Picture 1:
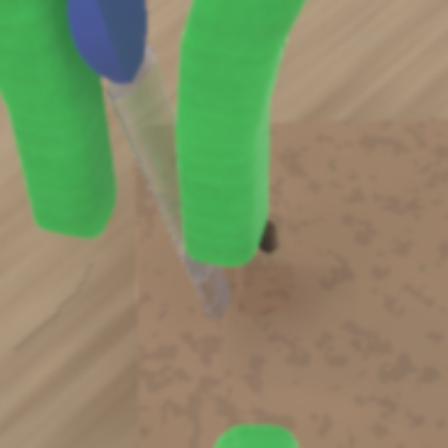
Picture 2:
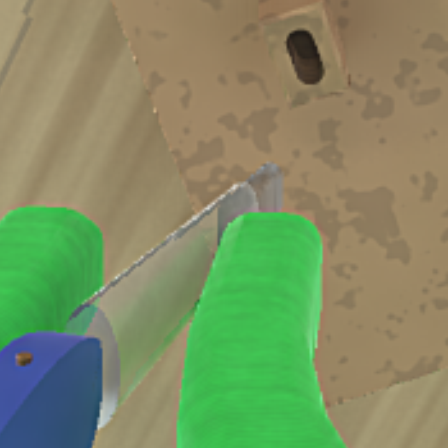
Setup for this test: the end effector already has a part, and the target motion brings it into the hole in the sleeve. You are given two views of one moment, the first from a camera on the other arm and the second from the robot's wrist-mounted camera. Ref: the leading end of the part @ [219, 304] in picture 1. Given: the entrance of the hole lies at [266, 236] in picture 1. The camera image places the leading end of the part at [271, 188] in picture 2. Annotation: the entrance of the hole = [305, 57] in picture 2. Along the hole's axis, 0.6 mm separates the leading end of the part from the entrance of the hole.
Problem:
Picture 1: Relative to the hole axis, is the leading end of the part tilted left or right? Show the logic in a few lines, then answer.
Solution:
Leading end at [219, 304]
30 mm back along its center line: [144, 106]
If it were straight, that would be at [236, 131]
The difference has a component of 97.1 px left
At about 10.57 px/mm, that's 97.1 / 10.57 = 9.2 mm
Its tail end leans asin(9.2 / 30) = 18° that way, so its leading end points right
So: right
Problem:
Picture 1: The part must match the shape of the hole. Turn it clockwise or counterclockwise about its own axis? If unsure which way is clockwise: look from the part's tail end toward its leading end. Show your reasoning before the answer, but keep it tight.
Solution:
Across its leading end, its midline runs from [210, 304] to [227, 305]
Matched to the hole, that would run from [210, 306] to [228, 303]
So it's rolled about 19° clockwise
So: counterclockwise
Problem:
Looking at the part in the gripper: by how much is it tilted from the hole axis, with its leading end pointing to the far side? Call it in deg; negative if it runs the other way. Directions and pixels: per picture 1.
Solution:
-7
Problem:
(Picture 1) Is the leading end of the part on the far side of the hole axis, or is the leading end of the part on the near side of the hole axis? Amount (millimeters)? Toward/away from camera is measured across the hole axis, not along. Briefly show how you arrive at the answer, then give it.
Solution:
Picture 1: leading end at [219, 304], hole at [266, 236]
Picture 2: leading end at [271, 188], hole at [305, 57]
Let g be the gap along the axis, d the offset away from picture 1's camera, and s the offset to the right in picture 1
s ≈ -4.6 mm
In picture 1 it looks -8.7 mm out along the axis: 0.6 g + 0.8 d + 0.02 s = -8.7
In picture 2 it looks 11.1 mm out along the axis: 0.3 g - 0.95 d - 0.07 s = 11.1
Solving: g = 0.5 mm, d = -11.2 mm
So: near side, 11.2 mm
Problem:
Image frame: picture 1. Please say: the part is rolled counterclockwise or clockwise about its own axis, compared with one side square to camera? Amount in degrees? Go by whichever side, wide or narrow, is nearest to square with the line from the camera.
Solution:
clockwise, 31°
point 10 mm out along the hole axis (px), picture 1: [274, 184]
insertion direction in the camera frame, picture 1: [0.02, 0.57, 0.82]
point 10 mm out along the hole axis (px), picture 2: [308, 95]
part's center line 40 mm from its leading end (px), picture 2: [45, 412]
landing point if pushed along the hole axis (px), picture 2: [271, 185]
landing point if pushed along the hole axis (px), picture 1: [218, 307]
